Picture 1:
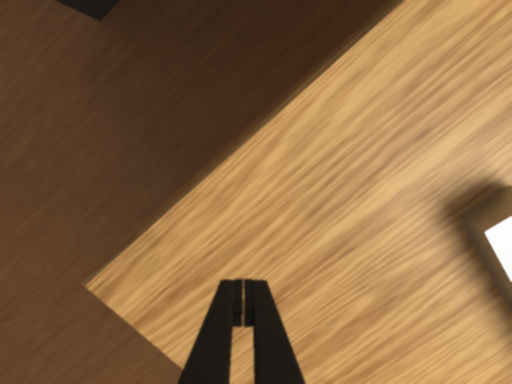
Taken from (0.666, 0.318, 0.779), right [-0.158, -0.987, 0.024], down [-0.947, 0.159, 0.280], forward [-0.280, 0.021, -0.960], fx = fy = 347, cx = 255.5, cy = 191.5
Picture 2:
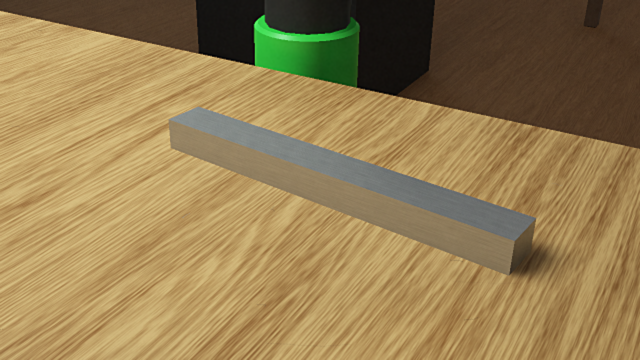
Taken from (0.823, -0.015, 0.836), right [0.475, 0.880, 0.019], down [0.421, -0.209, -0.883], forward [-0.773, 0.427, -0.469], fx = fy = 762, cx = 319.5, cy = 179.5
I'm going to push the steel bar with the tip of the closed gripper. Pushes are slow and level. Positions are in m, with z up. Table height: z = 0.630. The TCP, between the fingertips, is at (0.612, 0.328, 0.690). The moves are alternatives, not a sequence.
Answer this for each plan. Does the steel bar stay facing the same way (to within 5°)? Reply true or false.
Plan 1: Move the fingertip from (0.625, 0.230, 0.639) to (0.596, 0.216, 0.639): true
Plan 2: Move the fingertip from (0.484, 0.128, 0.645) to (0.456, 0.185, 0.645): false
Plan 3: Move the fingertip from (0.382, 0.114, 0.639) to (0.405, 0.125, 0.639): true
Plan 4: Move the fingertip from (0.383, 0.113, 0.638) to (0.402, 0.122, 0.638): true
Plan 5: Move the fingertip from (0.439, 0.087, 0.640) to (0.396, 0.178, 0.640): false
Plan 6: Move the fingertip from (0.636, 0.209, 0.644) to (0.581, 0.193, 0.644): true
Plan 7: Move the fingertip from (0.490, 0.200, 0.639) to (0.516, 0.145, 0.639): false
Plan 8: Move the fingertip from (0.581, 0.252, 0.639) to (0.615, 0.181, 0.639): false
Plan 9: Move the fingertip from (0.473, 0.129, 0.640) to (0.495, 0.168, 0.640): false
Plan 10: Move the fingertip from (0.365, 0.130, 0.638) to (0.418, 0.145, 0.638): true
